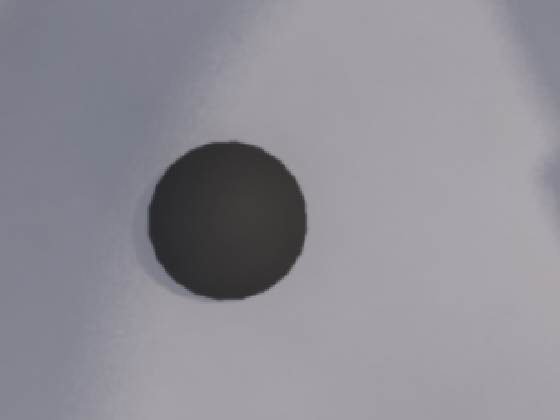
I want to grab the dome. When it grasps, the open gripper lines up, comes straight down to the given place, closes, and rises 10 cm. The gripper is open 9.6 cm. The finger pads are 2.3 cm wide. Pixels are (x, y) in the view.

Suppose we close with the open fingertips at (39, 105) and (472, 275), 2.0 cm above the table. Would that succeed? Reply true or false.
false
